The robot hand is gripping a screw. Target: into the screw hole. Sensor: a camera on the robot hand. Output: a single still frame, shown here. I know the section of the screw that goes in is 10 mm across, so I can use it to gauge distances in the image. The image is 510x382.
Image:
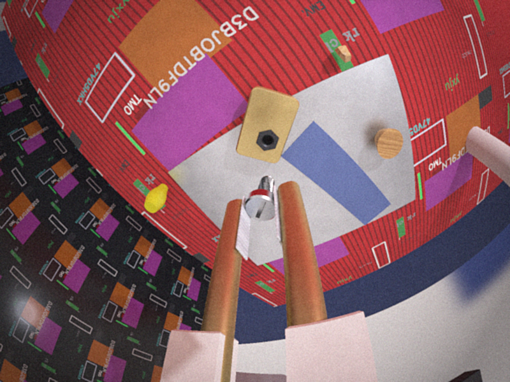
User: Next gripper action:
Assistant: Tilt the screw's back end 8 deg to the right, pivoting on its tip. Shift the screw 1.5 mm to the right and 1.3 mm nearer to the camera. Then slide it straight in.
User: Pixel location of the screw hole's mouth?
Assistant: (267, 140)
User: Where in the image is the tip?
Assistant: (267, 181)
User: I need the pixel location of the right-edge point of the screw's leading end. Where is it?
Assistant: (274, 181)
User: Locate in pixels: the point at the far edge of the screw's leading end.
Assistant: (267, 187)
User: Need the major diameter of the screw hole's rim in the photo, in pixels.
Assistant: 11
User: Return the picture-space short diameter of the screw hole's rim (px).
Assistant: 10
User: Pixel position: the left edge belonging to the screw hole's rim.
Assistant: (262, 141)
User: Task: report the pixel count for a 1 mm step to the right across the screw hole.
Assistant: 1.0
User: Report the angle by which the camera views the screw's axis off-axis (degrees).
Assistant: 33
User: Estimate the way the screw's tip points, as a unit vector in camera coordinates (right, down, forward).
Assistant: [0.18, -0.56, 0.81]
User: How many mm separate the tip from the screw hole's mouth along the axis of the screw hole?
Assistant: Unclear at this size: probably 73 to 95 mm. A closer look would settle it.
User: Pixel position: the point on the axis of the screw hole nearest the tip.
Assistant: (269, 179)
